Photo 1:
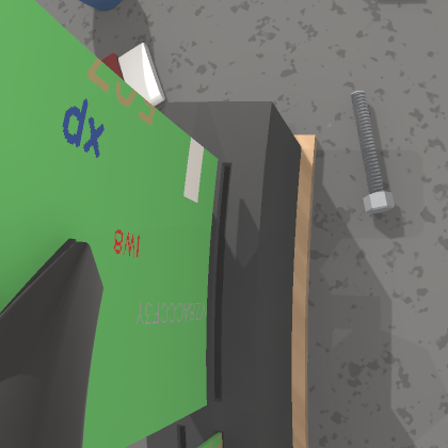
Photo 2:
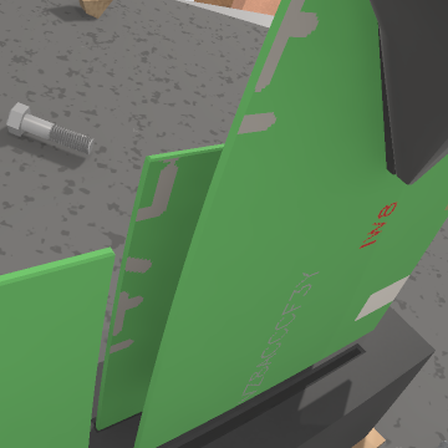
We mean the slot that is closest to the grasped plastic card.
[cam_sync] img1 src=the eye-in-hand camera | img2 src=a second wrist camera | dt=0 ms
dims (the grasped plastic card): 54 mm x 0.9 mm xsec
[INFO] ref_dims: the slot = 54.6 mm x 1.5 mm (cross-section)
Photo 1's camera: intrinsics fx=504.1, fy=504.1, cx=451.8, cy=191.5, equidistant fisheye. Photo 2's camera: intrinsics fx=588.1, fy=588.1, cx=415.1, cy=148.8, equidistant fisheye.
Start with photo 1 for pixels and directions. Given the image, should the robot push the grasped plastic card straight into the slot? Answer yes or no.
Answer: Yes. It's lined up and straight, so guide it straight in.
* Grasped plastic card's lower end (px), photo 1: x=206, y=281
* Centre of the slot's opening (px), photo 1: x=217, y=281
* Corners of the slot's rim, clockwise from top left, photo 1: x=223, y=168, x=229, y=168, x=219, y=396, x=213, y=395
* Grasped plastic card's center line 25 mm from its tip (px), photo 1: x=153, y=275
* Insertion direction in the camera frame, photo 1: [-0.10, 0.20, 0.98]
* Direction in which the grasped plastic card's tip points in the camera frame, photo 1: [-0.10, 0.20, 0.97]
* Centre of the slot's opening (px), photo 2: x=261, y=405
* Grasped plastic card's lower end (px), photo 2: x=271, y=384
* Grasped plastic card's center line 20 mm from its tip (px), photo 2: x=313, y=308
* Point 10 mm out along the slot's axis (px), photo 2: x=278, y=374
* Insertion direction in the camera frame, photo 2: [-0.44, 0.79, 0.42]
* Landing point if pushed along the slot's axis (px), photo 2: x=260, y=405
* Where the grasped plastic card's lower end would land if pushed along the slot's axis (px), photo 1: x=217, y=282
